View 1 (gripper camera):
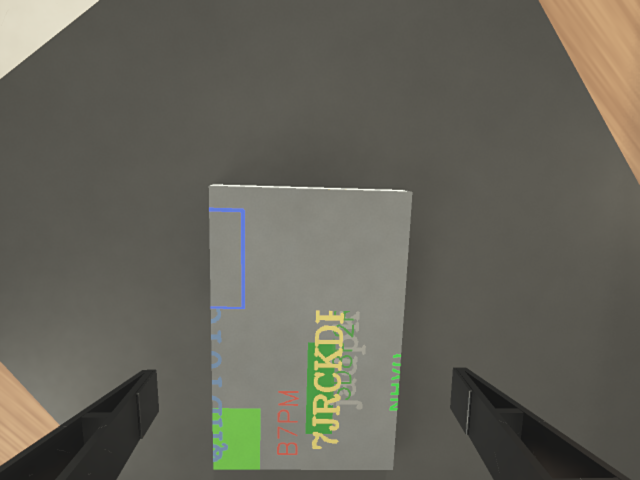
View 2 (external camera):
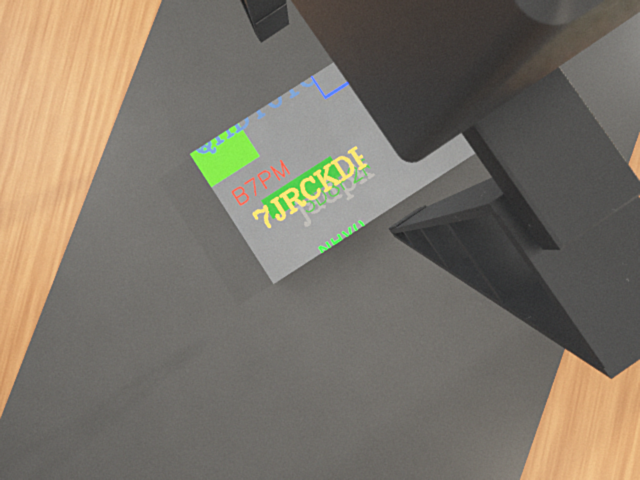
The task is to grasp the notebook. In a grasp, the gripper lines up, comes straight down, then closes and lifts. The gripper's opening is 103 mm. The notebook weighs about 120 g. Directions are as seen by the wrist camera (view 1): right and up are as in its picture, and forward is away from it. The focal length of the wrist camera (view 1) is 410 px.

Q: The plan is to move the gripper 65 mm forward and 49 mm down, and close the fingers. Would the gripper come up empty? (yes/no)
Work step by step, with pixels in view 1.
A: Open fingertips: [209, 440] and [411, 437]
Their height above the table: 3 mm
Way in: clear.
The fingers overlap it by 9 mm from their tips.
Width at the pads: 88 mm
Once gripped, the pads press on it head-on.
Weight: about 120 g
Center of mass: [307, 333], 58 mm horizontally from the middle of where it's gripped
The pads can hold that.
Answer: no

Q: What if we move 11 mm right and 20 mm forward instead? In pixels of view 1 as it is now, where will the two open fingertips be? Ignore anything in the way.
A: [206, 371] and [462, 369]
